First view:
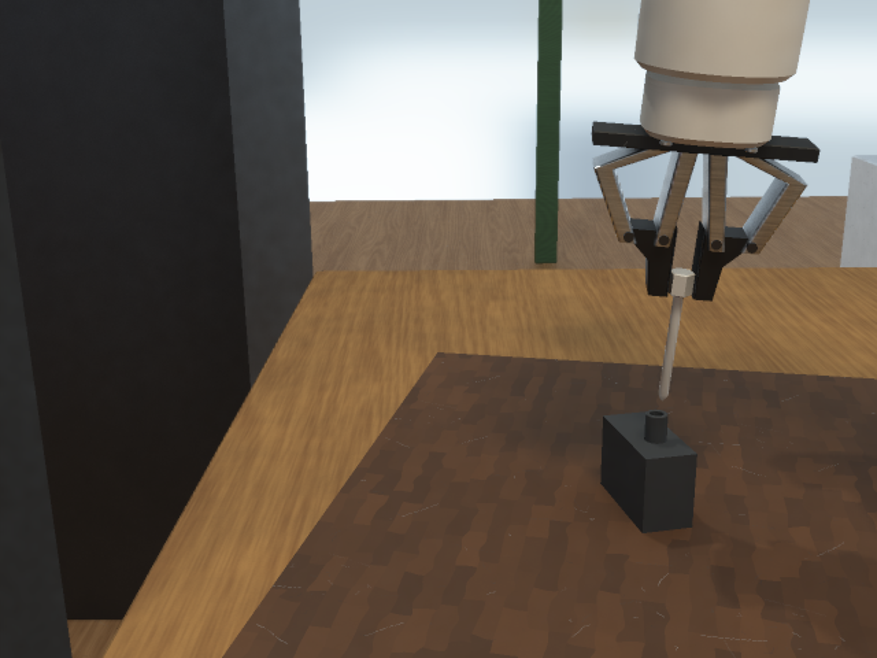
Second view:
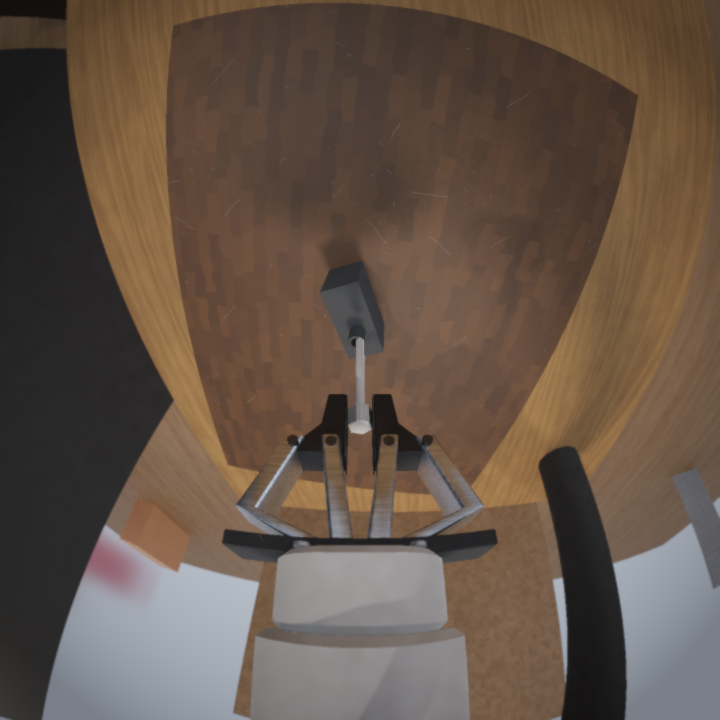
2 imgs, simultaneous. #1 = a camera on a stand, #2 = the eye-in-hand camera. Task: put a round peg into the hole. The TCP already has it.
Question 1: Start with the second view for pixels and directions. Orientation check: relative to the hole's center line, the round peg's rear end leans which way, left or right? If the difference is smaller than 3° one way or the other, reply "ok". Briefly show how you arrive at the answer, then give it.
Tip at [360, 338]
50 mm back along its center line: [360, 404]
If it were straight, that would be at [351, 398]
The difference has a component of 9.4 px right
At about 2.13 px/mm, that's 9.4 / 2.13 = 4.4 mm
Its rear end leans asin(4.4 / 50) = 5° that way, so its tip points left
=> Right

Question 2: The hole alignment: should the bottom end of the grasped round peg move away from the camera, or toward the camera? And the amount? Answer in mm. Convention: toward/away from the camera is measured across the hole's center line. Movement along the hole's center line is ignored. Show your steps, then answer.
The second view: tip at [360, 338], hole at [355, 343]
The first view: tip at [662, 400], hole at [656, 413]
Let g be the gap along the axis, d the offset away from the second view's camera, and s the offset to the right in the second view
s ≈ 2.0 mm
In the second view it looks -3.2 mm out along the axis: 0.57 g + 0.82 d - 0.01 s = -3.2
In the first view it looks 6.3 mm out along the axis: 0.93 g - 0.37 d - 0.01 s = 6.3
Solving: g = 4.1 mm, d = -6.7 mm
=> 6.7 mm away

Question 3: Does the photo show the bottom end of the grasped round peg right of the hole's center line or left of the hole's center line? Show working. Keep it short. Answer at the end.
Tip at [360, 338], hole at [355, 343]
Gap along the axis ≈ 4.1 mm
Pushed straight in, it lands at [360, 334]
Its miss has a component of 3.3 px right
Scale that way ≈ 1.66 px/mm
Offset = 3.3 / 1.66 = 2.0 mm
=> Right

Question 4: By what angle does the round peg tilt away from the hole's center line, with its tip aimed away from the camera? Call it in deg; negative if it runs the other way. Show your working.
If it were straight, the round peg would be seen about 34° from end-on
It's seen about 39° from end-on
Its rear end leans 39 - 34 = 5° away from the camera, so its tip points toward the camera
=> -5
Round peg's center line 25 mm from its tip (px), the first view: [669, 351]
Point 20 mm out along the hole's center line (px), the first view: [659, 372]
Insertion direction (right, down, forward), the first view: [0.01, 0.95, 0.30]
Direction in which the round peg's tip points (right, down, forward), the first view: [-0.06, 0.92, 0.38]
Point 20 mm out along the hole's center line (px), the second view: [352, 363]
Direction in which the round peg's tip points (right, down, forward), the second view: [0.00, -0.68, 0.74]
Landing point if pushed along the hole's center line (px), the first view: [661, 408]
